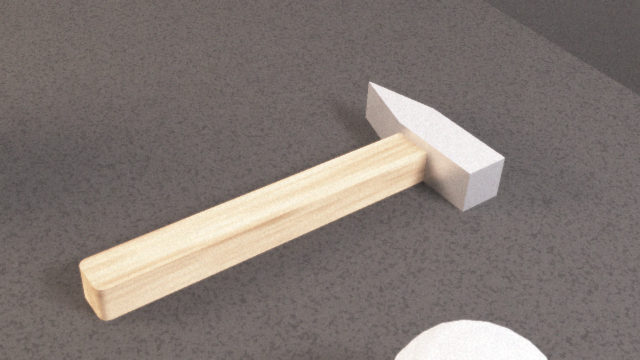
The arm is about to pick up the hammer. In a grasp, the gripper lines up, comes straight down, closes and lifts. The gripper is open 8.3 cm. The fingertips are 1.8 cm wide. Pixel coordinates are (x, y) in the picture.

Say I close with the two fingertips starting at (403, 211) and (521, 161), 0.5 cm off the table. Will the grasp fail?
No.
